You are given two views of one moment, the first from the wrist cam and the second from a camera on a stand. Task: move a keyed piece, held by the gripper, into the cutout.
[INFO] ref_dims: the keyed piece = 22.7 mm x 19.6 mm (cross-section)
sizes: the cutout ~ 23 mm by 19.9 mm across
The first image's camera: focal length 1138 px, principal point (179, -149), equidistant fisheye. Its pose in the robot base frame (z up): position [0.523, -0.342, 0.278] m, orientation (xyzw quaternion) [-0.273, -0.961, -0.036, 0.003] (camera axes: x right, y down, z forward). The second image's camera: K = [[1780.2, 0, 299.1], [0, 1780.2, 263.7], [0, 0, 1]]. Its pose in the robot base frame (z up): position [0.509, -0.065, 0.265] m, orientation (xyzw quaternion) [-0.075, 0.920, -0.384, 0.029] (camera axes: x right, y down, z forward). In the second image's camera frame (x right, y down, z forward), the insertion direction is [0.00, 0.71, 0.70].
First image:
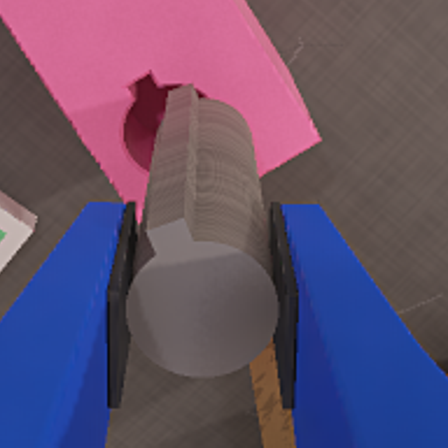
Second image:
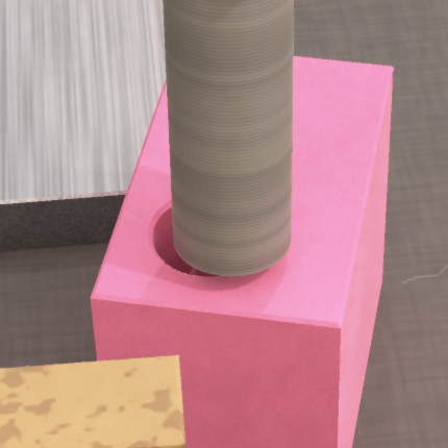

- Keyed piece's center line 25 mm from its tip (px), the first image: (203, 180)
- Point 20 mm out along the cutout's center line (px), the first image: (174, 166)
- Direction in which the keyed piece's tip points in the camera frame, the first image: [0.02, 0.00, 1.00]
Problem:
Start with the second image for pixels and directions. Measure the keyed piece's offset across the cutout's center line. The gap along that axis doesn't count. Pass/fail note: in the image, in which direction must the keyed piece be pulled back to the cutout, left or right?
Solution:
Left
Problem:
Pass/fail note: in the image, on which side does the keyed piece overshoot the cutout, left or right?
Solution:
Right
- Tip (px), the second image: (232, 238)
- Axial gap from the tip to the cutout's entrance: 3 mm
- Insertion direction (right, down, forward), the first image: [-0.02, -0.07, 1.00]
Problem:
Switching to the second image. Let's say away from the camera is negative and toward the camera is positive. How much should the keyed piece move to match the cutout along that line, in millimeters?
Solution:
-5 mm
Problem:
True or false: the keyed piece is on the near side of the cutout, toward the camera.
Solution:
True
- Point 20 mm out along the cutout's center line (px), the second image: (207, 141)
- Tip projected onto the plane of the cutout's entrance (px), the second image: (232, 253)
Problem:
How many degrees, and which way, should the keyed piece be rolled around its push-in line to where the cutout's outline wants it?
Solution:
10° counterclockwise.
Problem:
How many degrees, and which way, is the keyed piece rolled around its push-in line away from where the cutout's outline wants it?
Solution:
10° clockwise.
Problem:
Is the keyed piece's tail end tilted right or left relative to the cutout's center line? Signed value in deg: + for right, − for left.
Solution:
1
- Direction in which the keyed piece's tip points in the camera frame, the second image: [-0.01, 0.77, 0.64]
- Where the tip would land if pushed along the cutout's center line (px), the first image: (203, 139)
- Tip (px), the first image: (204, 145)
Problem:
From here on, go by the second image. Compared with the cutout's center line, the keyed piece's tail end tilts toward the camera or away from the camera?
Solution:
Away
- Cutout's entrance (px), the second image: (210, 231)
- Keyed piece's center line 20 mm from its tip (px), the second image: (230, 140)
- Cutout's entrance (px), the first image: (172, 133)
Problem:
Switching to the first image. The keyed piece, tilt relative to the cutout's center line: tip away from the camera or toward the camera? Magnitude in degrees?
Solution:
4° away
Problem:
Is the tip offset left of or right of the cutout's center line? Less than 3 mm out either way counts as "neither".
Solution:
Right
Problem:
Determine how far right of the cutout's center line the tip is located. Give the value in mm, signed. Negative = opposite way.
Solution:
6
